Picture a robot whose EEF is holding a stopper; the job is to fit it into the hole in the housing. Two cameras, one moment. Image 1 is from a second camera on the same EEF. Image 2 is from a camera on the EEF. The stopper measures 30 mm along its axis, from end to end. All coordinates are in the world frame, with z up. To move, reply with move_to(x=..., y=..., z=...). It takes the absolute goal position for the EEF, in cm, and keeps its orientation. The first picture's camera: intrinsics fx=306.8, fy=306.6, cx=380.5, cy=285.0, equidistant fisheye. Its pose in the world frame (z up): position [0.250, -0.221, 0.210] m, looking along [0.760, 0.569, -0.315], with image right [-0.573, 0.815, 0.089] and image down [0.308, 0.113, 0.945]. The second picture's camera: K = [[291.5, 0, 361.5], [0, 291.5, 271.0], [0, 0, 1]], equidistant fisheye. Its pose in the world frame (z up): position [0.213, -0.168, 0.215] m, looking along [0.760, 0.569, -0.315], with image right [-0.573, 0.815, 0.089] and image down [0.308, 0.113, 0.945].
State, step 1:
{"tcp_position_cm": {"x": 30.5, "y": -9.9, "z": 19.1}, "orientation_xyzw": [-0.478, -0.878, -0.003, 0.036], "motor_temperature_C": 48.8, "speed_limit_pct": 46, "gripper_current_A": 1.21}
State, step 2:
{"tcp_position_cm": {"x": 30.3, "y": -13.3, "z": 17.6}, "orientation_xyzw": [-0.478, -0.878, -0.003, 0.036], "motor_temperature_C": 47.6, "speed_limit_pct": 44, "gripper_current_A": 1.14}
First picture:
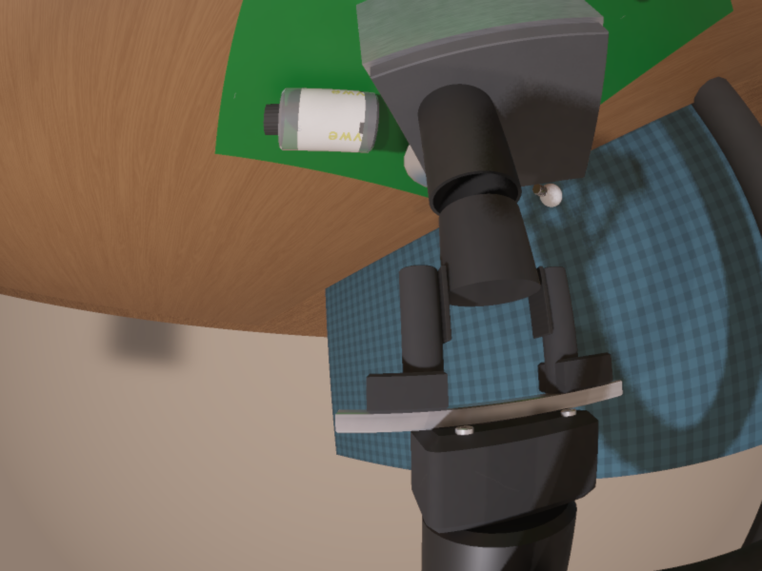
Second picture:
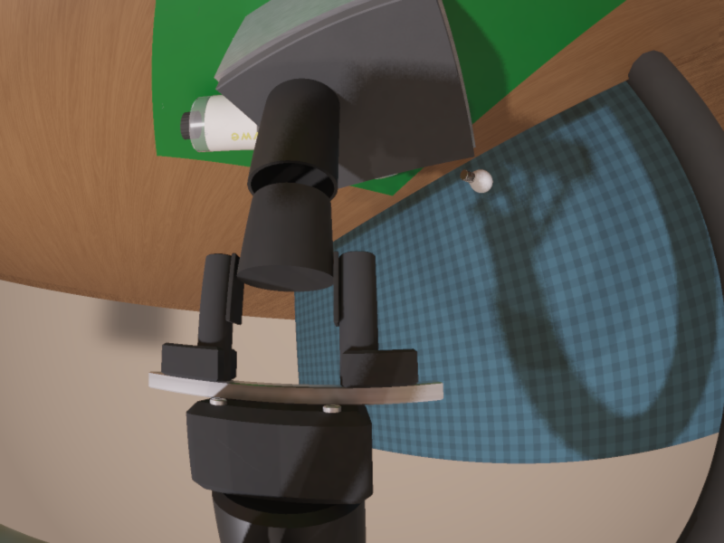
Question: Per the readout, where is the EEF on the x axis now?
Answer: 30.3

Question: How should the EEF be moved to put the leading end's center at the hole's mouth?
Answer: move_to(x=30.2, y=-13.3, z=16.8)

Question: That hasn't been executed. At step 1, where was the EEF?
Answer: {"x": 30.5, "y": -9.9, "z": 19.1}
